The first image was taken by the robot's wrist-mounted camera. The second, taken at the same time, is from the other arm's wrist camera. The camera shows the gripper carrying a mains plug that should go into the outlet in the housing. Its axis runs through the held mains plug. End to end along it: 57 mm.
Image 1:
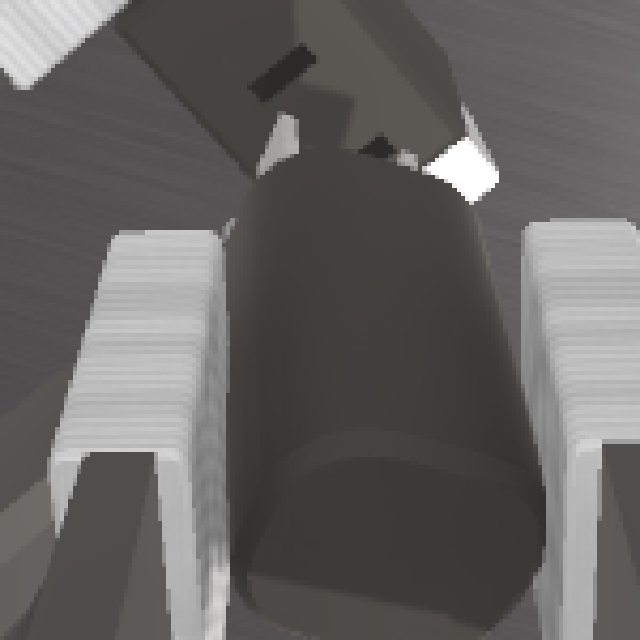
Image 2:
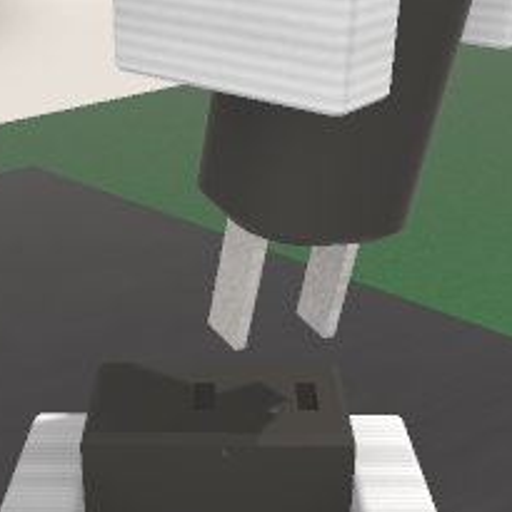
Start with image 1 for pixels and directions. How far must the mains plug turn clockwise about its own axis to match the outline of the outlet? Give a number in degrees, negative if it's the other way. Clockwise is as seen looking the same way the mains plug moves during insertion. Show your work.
Across its tip, its midline runs from (269,137) to (402,178)
Matched to the outlet, that would run from (290,111) to (380,204)
So it's rolled about 29° anticlockwise
Answer: 29

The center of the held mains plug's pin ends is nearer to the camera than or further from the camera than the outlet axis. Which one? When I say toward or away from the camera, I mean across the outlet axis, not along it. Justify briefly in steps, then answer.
Image 1: tip at (336,158), outlet at (322,118)
Image 2: tip at (271,332), outlet at (255,396)
Let g be the gap along the axis, d the offset away from image 1's camera, and s the offset to the right in image 1
s ≈ 1.2 mm
In image 1 it looks 4.0 mm out along the axis: 0.33 g + 0.94 d - 0.01 s = 4.0
In image 2 it looks 7.7 mm out along the axis: 0.88 g - 0.26 d + 0.39 s = 7.7
Solving: g = 8.6 mm, d = 1.3 mm
Answer: further

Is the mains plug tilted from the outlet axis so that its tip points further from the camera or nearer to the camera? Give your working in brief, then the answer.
If it were straight, the mains plug would be seen about 21° from end-on
It's seen about 31° from end-on
Its tail end leans 31 - 21 = 10° further from the camera, so its tip points nearer to the camera
Answer: nearer

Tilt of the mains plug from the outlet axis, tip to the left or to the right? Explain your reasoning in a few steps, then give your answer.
Tip at (336,158)
50 mm back along its center line: (385,499)
If it were straight, that would be at (351,402)
The difference has a component of 28.9 px to the right
At about 13.61 px/mm, that's 28.9 / 13.61 = 2.1 mm
Its tail end leans asin(2.1 / 50) = 2° that way, so its tip points to the left
Answer: left

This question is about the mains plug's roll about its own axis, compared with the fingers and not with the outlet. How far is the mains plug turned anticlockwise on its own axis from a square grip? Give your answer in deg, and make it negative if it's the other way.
-24

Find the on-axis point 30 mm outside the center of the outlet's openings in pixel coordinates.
(327,233)

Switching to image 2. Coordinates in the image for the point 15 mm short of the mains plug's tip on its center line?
(297,216)

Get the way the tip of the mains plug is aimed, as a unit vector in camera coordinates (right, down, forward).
[-0.16, 0.81, 0.56]

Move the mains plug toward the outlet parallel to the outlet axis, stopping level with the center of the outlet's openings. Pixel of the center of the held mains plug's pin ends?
(268,395)

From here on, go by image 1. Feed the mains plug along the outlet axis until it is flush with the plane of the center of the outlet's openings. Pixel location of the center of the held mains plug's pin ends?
(334,129)
